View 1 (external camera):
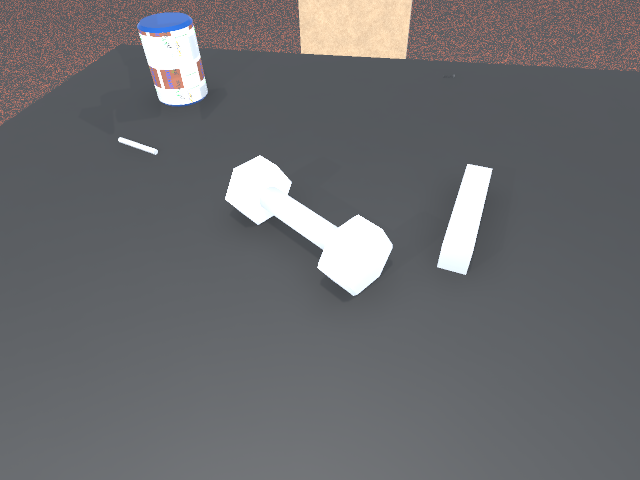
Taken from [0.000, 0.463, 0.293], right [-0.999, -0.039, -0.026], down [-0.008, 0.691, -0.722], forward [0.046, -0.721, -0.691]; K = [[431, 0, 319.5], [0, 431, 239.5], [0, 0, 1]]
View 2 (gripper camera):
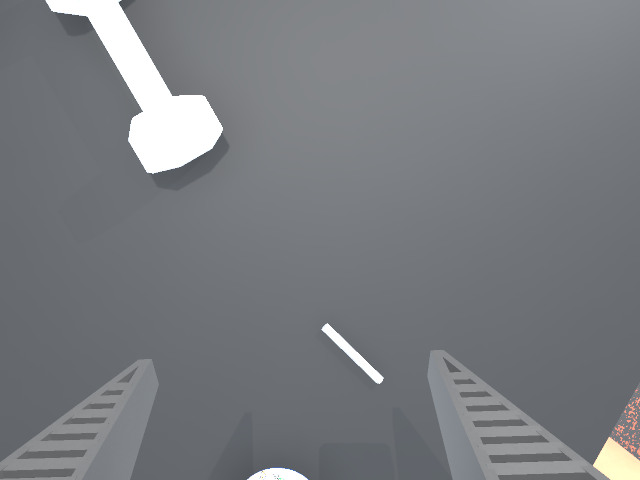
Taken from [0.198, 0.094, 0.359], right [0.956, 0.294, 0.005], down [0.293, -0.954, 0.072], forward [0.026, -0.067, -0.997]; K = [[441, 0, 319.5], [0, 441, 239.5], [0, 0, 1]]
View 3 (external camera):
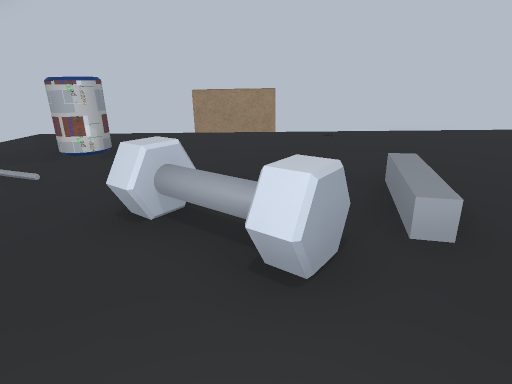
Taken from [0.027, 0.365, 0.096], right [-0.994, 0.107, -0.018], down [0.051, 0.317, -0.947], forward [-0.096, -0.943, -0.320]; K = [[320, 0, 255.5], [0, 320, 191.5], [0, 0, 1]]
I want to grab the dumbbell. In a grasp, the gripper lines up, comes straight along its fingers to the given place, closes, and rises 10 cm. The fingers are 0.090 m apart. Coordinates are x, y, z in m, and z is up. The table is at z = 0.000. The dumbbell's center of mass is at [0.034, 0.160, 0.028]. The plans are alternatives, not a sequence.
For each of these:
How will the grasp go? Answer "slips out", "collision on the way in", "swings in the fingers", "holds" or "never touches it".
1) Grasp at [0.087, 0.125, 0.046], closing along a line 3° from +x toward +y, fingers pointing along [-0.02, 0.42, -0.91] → slips out
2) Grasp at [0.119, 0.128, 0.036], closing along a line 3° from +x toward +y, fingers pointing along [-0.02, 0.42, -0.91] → collision on the way in
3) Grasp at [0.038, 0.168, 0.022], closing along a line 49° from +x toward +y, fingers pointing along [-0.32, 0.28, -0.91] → holds
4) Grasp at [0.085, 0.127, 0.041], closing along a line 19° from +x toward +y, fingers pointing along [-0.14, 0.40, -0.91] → slips out
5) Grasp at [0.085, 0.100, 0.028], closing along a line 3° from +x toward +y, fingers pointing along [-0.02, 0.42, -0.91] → slips out
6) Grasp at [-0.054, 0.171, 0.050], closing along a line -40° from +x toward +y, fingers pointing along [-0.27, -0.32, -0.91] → never touches it
